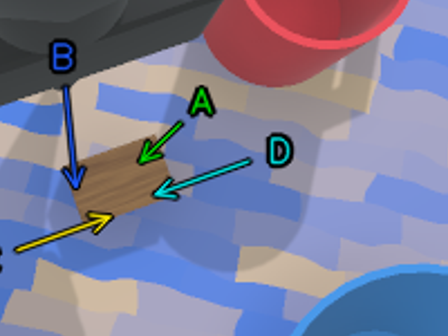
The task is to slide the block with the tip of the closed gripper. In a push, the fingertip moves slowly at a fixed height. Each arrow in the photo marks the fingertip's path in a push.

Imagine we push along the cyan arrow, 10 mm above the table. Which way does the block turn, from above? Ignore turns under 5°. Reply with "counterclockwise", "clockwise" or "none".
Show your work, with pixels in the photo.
The push goes from (248, 161) to (156, 194).
In the photo, it goes mostly left.
The center of mass is at (118, 181).
The push's line passes below the center of mass.
Pushing left, below the center of mass, turns it clockwise.
Answer: clockwise
